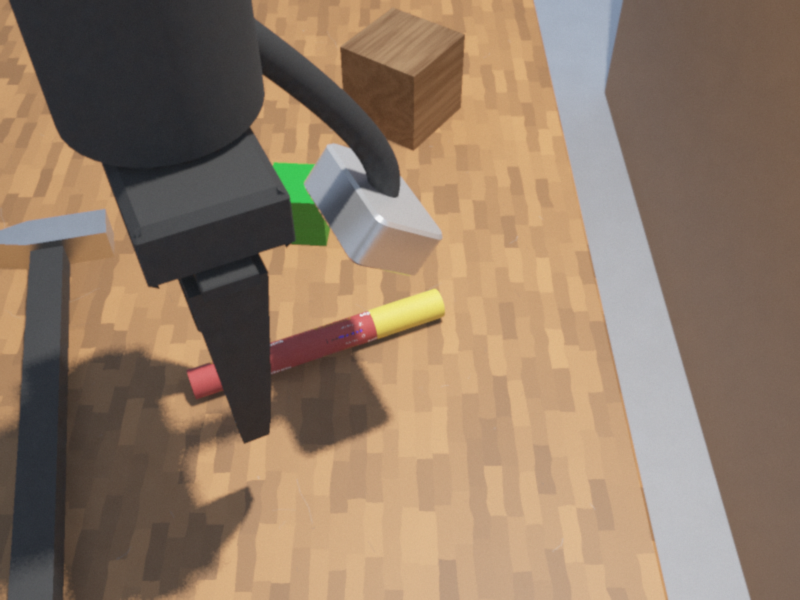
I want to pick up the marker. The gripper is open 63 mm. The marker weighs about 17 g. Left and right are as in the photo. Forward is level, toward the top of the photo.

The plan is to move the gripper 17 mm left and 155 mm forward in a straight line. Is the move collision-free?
Yes.
